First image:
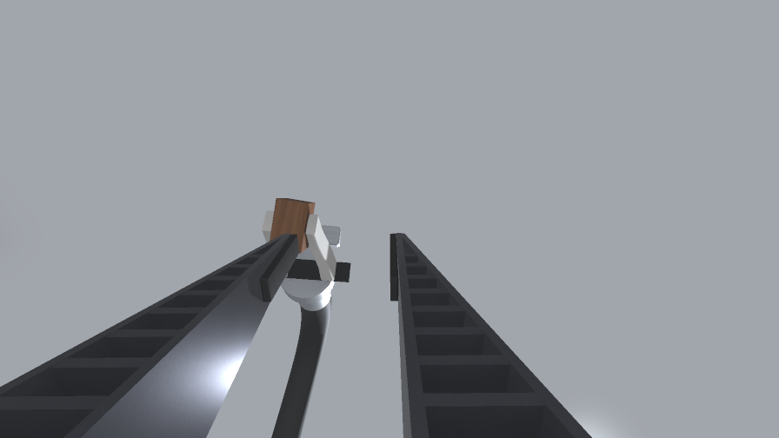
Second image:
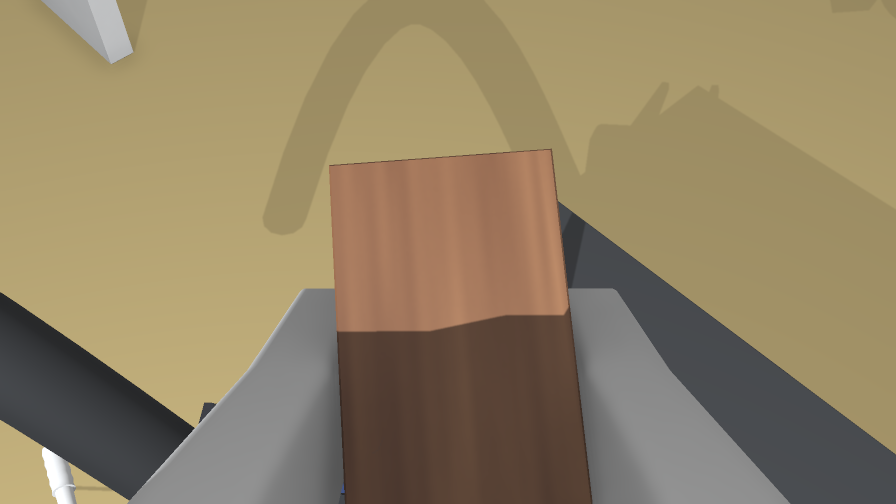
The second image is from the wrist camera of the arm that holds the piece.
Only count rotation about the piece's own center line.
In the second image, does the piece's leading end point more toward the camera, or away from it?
Away
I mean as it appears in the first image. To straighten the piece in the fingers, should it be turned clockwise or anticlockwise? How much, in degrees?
5 degrees anticlockwise
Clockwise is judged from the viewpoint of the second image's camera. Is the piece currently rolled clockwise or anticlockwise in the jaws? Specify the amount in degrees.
5 degrees anticlockwise
